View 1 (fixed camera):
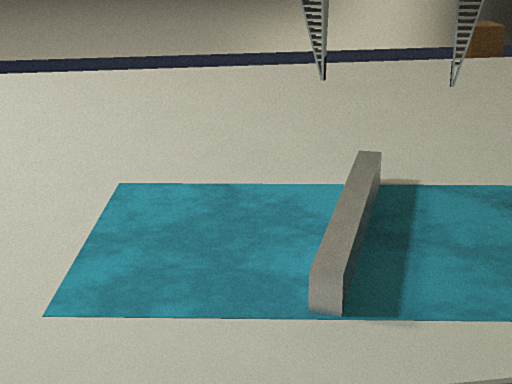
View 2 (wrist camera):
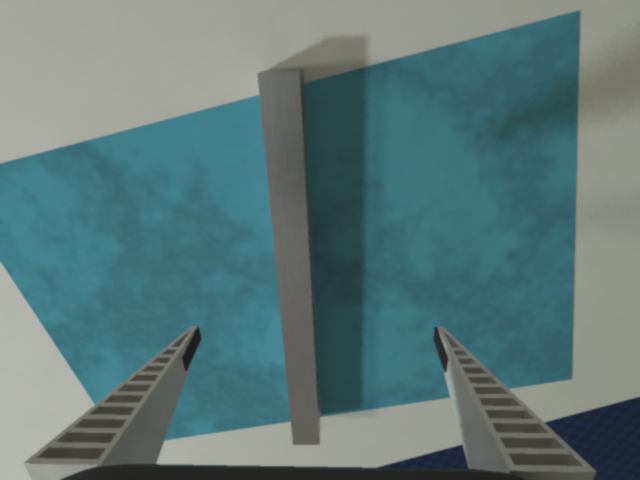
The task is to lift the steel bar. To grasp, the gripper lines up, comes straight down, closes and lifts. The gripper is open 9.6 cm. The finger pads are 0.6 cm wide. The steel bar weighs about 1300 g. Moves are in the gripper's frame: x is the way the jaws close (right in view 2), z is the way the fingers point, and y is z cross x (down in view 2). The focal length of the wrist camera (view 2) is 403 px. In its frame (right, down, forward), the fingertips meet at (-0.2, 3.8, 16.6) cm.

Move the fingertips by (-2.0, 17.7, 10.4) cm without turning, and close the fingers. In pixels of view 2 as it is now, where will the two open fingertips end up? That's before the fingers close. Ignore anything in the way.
(245, 422) and (360, 424)

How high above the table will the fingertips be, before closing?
0.9 cm

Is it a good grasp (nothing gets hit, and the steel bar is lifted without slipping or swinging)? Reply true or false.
false
